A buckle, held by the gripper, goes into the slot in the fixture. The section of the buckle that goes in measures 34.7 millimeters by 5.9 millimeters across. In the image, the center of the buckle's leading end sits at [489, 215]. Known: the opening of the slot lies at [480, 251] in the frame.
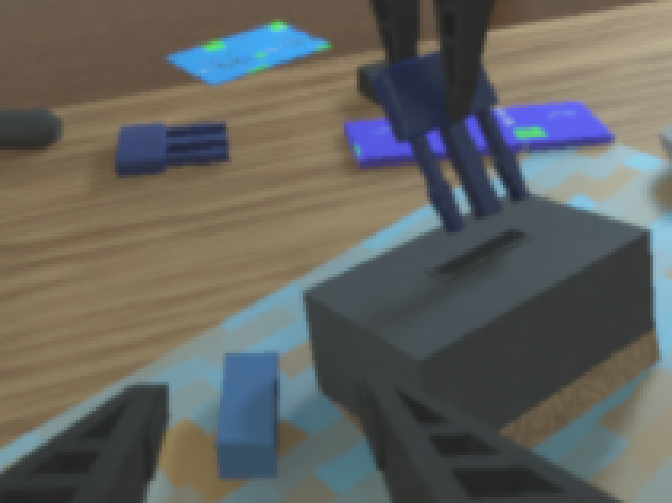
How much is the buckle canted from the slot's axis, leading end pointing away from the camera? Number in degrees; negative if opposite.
-19

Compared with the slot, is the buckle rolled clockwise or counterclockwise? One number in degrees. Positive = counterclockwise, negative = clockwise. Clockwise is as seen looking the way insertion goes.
0

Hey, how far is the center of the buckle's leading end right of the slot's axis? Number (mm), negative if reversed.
3.8

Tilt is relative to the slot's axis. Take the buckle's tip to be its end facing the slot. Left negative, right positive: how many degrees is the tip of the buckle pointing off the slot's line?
17°

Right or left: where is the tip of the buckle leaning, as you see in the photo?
right

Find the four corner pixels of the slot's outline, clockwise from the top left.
[430, 270], [512, 228], [528, 234], [446, 276]

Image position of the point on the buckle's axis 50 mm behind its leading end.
[424, 64]

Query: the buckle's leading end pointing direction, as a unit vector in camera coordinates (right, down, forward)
[0.38, 0.92, -0.12]

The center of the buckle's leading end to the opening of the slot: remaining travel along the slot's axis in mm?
11.1 mm

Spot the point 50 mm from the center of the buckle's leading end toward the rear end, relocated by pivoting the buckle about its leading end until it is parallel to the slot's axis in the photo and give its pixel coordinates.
[473, 56]

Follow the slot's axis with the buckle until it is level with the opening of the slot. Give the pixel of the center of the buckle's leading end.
[493, 248]
